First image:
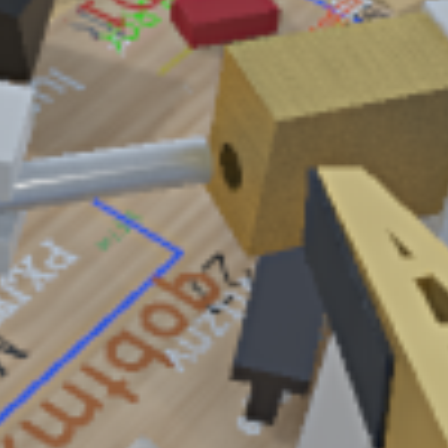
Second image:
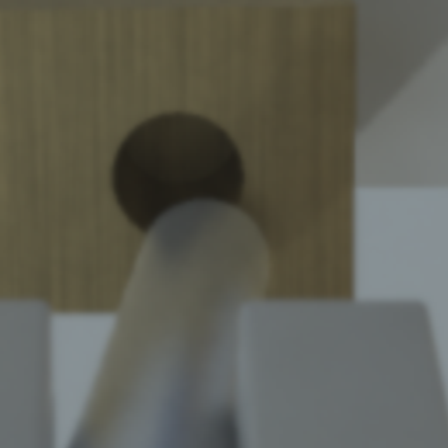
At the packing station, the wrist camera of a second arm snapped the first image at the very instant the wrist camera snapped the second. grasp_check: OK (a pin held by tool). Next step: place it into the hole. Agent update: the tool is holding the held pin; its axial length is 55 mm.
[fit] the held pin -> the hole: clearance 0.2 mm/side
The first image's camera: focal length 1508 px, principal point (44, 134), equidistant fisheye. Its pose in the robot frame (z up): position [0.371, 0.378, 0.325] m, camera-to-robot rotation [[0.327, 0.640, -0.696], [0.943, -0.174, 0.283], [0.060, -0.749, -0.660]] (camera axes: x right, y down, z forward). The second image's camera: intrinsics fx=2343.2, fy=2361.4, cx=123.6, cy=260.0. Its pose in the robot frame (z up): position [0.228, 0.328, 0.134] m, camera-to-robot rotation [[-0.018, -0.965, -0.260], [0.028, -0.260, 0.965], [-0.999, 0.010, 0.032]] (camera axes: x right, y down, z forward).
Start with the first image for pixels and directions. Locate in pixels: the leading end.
(202, 160)

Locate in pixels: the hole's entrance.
(230, 168)

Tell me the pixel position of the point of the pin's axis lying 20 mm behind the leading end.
(105, 174)

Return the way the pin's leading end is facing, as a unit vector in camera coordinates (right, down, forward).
[0.93, -0.12, 0.33]

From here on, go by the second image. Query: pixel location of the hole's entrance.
(178, 177)

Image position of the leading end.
(205, 262)

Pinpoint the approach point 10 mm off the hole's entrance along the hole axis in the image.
(177, 211)

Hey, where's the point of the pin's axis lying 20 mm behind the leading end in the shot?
(183, 346)

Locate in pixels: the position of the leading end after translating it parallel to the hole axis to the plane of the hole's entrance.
(204, 250)

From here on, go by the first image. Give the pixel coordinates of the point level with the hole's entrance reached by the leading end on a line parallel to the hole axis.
(217, 156)

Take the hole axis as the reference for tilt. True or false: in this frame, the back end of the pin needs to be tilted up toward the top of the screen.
False

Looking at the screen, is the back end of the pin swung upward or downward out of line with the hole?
upward

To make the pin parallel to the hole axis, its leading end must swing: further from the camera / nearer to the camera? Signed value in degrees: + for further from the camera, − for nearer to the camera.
-3

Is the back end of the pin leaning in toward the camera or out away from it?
toward

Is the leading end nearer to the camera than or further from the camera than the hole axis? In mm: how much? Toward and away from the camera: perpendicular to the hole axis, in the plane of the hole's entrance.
5.0 mm further

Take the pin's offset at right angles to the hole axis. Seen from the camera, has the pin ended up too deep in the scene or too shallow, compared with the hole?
Too deep
